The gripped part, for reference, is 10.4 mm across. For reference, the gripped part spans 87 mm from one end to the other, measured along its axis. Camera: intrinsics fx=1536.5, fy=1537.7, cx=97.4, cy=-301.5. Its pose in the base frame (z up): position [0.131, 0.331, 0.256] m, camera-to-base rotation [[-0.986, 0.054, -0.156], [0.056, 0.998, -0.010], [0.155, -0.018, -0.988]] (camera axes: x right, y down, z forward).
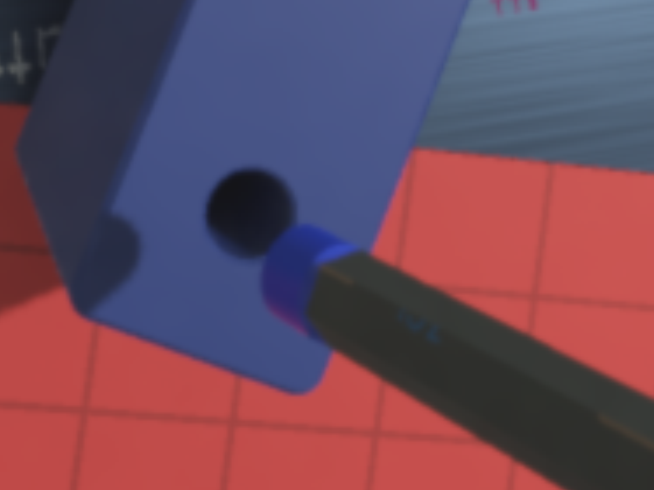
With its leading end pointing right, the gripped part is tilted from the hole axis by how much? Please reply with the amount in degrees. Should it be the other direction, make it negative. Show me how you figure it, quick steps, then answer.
Leading end at [293, 269]
30 mm back along its center line: [491, 379]
If it were straight, that would be at [387, 386]
The difference has a component of 111.5 px right
At about 10.52 px/mm, that's 111.5 / 10.52 = 10.6 mm
Its rear end leans asin(10.6 / 30) = 21° that way, so its leading end points left
Final answer: -21
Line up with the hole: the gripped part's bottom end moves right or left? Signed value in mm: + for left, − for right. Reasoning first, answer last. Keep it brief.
Leading end at [293, 269], hole at [250, 215]
Gap along the axis ≈ 25.7 mm
Pushed straight in, it lands at [236, 198]
Its miss has a component of 13.6 px left
Scale that way ≈ 7.76 px/mm
Offset = 13.6 / 7.76 = 1.8 mm
Final answer: -1.8
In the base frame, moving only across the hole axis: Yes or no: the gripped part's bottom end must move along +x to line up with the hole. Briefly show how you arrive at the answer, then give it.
Move right ≈ 1.7 mm, along [-1.00, 0.06, 0.00]
Move down in the image ≈ 2.2 mm, along [0.06, 1.00, 0.00]
x: 1.7 × -1.0 + 2.2 × 0.06 = -1.6 mm
Final answer: no
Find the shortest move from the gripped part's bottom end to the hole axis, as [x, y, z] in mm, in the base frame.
[-1.6, 2.3, 0.0]
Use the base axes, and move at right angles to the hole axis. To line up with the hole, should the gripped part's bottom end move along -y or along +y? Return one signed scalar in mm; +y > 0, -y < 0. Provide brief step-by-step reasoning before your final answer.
Move right ≈ 1.7 mm, along [-1.00, 0.06, 0.00]
Move down in the image ≈ 2.2 mm, along [0.06, 1.00, 0.00]
y: 1.7 × 0.06 + 2.2 × 1.0 = 2.3 mm
Final answer: 2.3
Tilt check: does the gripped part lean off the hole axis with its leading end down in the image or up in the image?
up
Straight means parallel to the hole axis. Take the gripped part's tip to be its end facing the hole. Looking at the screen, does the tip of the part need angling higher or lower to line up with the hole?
Lower
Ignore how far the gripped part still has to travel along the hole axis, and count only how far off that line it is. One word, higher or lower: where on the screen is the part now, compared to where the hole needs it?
higher
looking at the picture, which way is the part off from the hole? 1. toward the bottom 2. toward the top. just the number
2
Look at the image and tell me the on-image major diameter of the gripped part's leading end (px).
80 px
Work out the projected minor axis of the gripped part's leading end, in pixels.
59 px
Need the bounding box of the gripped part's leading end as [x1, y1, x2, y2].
[262, 231, 324, 308]
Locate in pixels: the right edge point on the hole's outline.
[293, 213]
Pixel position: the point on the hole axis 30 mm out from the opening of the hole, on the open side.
[321, 304]
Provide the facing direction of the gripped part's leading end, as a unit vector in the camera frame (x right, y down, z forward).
[-0.49, -0.01, 0.87]
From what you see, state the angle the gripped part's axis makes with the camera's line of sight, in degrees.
42 degrees
